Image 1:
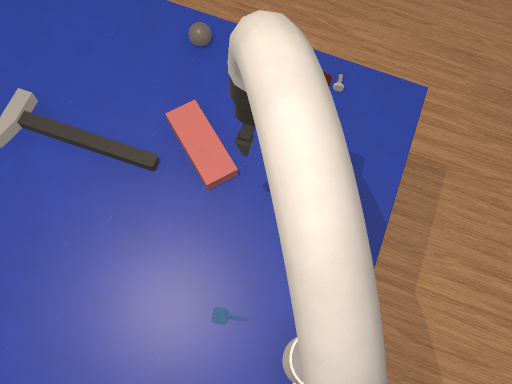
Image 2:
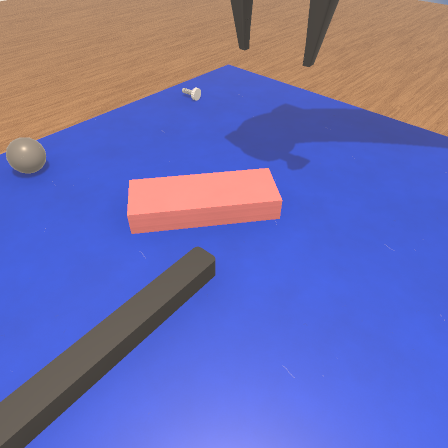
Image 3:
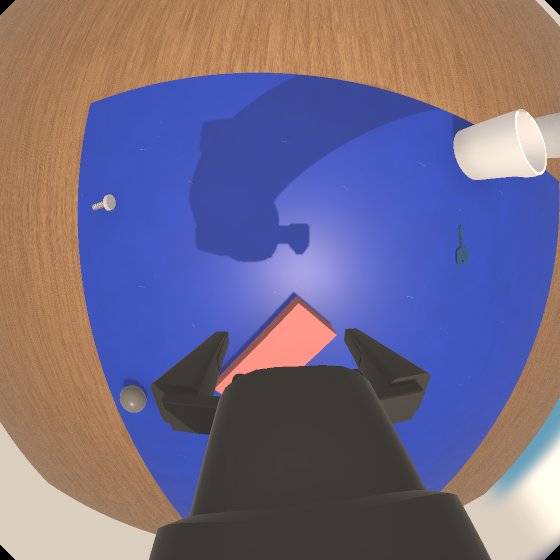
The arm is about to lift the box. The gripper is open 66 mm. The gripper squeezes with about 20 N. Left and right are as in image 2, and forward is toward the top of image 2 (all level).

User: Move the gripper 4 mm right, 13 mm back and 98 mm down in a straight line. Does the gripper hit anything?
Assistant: No
